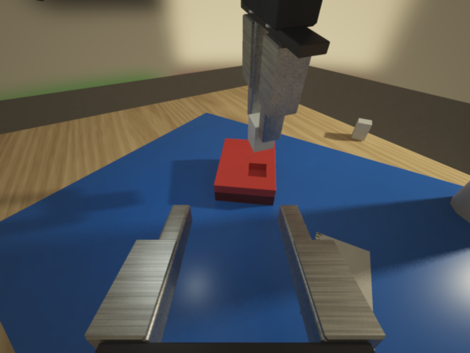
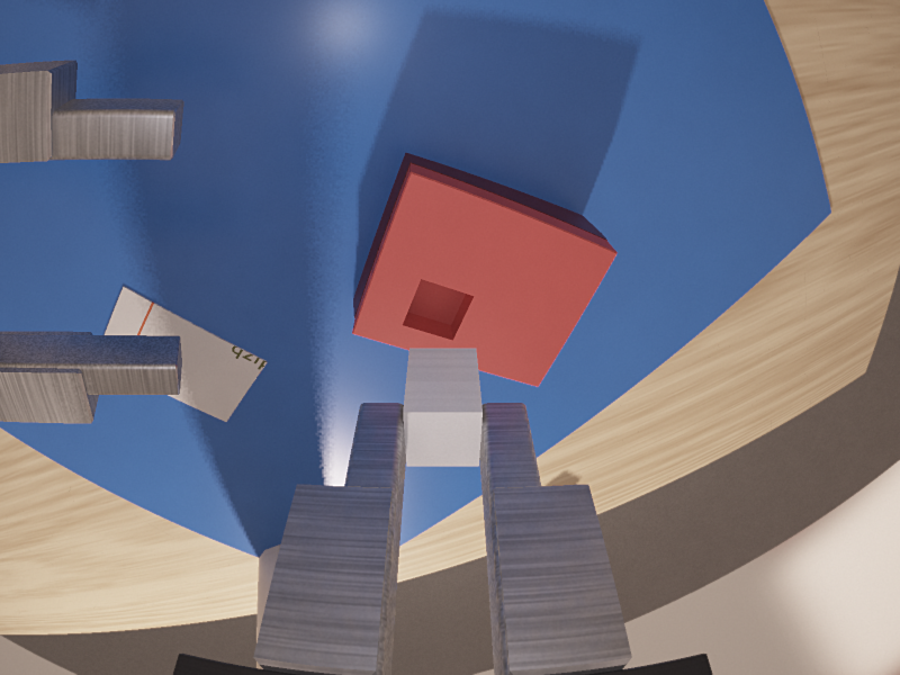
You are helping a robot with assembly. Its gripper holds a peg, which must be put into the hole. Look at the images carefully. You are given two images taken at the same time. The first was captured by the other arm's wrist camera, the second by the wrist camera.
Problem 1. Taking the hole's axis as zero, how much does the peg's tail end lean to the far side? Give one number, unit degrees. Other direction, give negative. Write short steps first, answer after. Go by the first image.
Leading end at (260, 143)
10 mm back along its center line: (260, 136)
If it were straight, that would be at (260, 136)
The difference has a component of 0.3 px to the near side
At about 0.57 px/mm, that's 0.3 / 0.57 = 0.5 mm
Its tail end leans asin(0.5 / 10) = 3° that way, so its leading end points to the far side
Answer: -3

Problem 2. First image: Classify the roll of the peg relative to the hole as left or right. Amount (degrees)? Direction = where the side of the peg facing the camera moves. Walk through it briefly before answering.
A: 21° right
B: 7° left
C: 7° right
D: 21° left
Across its leading end, its midline runs from (250, 145) to (269, 141)
Matched to the hole, that would run from (250, 142) to (270, 144)
So it's rolled about 21° right
Answer: A
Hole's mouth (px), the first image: (257, 169)
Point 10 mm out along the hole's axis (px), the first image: (257, 164)
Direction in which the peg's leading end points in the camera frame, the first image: [0.03, 0.61, 0.79]
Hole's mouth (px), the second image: (437, 310)
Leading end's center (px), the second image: (442, 375)
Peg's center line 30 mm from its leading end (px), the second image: (442, 434)
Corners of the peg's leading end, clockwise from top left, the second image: (409, 348), (476, 348), (473, 399), (411, 399)
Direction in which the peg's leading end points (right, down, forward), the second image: [0.00, -0.52, 0.85]
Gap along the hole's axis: 44.3 mm
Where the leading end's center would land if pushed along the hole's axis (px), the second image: (437, 310)
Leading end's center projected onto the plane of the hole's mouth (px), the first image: (257, 169)
